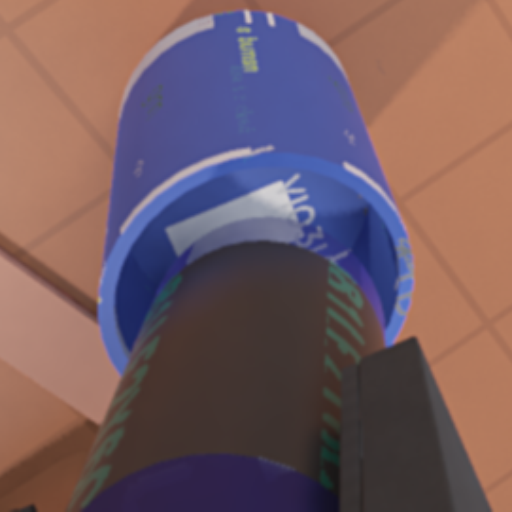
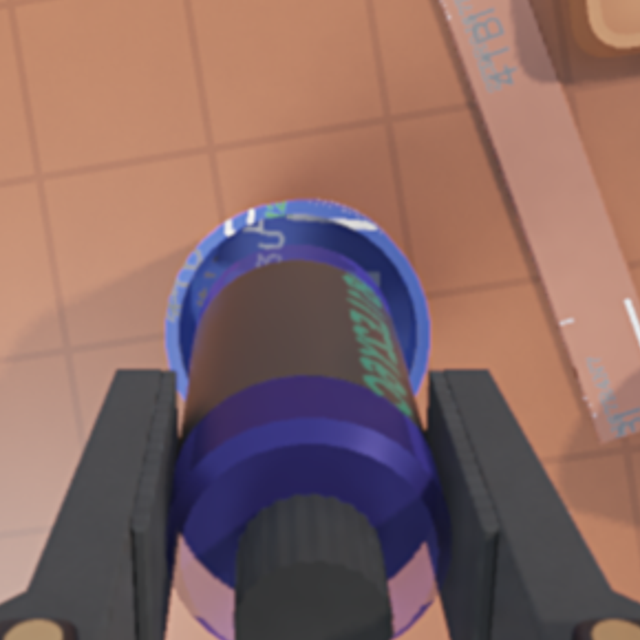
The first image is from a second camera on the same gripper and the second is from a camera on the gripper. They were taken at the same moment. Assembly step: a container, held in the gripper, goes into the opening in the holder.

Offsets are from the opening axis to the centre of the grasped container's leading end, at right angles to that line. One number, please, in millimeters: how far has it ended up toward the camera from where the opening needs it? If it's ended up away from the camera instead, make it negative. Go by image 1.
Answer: -1.0 mm

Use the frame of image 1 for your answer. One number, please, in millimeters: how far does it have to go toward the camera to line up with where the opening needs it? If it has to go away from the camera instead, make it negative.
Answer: +1.0 mm

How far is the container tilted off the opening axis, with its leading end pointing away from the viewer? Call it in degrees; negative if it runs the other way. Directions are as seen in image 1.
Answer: 14

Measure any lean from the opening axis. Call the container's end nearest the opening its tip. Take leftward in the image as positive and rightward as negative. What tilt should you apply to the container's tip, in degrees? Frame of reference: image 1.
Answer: 9°

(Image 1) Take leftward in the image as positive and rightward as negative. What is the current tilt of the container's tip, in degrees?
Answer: -9°
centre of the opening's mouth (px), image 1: (260, 295)
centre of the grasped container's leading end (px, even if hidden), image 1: (268, 327)
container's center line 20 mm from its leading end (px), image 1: (253, 418)
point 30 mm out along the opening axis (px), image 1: (284, 480)
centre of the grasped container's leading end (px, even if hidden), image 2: (294, 332)
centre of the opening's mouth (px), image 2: (296, 334)
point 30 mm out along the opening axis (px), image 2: (286, 362)
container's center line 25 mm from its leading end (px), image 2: (298, 401)
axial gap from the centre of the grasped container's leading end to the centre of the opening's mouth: 5.3 mm
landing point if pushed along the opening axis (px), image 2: (295, 328)
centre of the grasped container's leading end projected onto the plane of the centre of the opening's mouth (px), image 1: (264, 300)
